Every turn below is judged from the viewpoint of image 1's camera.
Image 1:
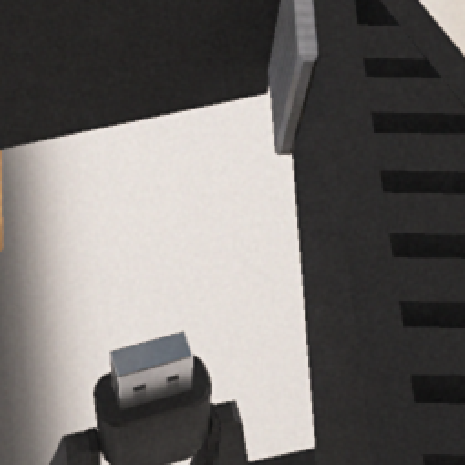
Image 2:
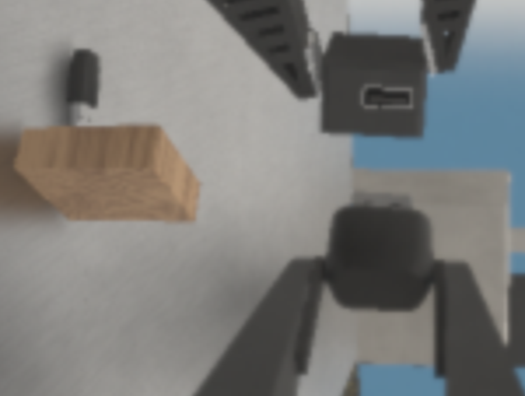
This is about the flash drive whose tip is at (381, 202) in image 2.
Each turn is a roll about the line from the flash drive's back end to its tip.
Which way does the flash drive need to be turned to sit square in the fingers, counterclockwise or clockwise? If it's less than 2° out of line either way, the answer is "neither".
clockwise
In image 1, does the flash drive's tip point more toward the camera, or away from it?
toward
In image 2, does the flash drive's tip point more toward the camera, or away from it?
away
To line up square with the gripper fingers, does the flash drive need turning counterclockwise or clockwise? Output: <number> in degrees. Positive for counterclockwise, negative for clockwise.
-4
